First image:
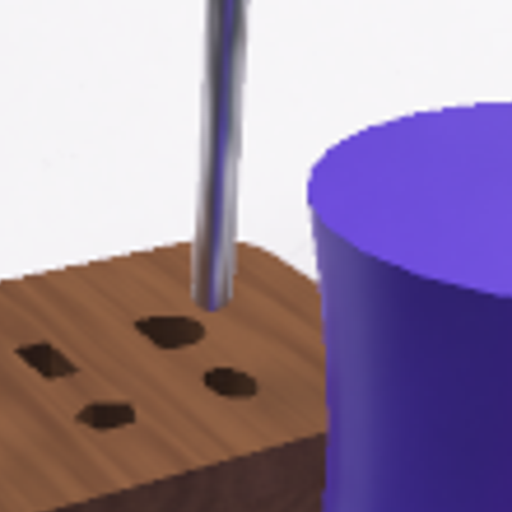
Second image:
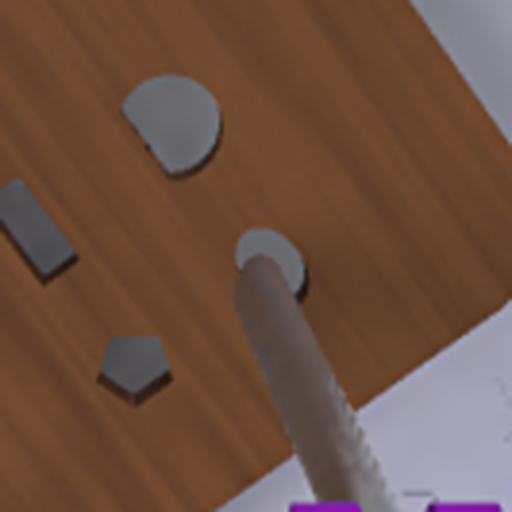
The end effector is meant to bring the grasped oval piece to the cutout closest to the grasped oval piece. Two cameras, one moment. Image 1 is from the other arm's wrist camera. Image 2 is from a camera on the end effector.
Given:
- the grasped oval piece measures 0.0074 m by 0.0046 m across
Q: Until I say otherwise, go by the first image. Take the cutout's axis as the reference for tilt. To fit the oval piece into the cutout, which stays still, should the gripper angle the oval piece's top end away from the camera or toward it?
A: Angle the top end 8 degrees away from the camera.

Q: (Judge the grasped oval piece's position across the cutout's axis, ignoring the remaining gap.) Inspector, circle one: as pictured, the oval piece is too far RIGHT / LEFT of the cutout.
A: Left

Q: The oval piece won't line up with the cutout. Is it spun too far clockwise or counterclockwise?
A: It's spun 35° too far clockwise.

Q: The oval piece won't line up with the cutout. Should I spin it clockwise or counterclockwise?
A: Spin it 35° counterclockwise.

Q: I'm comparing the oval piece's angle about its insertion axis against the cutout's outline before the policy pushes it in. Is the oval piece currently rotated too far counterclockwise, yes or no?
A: No.

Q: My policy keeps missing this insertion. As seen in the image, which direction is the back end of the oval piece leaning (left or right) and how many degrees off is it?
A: Right, 4 degrees

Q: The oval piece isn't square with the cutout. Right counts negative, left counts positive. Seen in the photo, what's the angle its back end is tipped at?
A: -4°

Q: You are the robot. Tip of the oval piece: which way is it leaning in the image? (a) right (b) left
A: b
